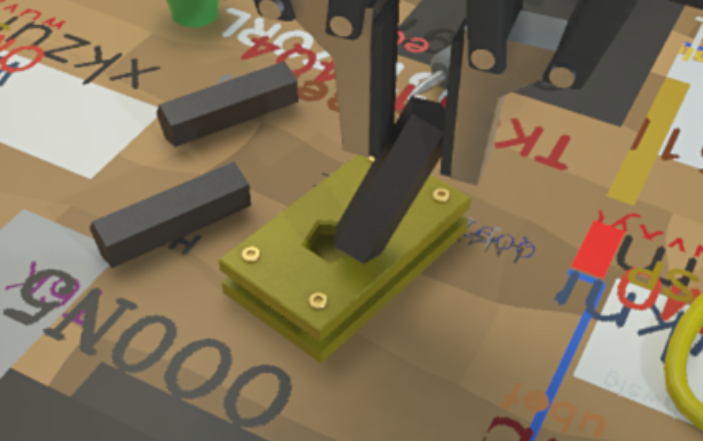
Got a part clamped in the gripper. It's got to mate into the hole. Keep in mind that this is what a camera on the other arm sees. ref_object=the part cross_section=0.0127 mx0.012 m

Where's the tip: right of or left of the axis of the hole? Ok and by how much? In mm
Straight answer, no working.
right, 5.5 mm
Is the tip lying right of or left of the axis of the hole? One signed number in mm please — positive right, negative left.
5.5
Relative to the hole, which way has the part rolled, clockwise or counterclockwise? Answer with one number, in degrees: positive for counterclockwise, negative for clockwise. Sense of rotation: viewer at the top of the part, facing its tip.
20
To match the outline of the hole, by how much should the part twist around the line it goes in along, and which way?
Clockwise, 20°.
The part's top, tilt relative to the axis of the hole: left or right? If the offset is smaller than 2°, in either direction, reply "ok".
right
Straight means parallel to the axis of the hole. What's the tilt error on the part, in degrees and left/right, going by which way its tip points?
25° left
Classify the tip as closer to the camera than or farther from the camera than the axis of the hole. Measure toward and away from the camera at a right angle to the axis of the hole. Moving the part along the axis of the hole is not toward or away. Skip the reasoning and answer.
closer
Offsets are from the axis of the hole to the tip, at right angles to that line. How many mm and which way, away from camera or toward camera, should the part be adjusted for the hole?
5.2 mm away from the camera.
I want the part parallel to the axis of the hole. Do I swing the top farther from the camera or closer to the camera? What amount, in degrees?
closer, 9°
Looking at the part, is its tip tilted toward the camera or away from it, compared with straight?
toward
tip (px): (355, 244)
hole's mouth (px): (333, 239)
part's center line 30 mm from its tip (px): (413, 147)
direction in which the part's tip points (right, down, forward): [-0.45, 0.73, 0.52]
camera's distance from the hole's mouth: 24.1 cm
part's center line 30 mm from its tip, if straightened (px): (356, 148)
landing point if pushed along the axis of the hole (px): (355, 255)
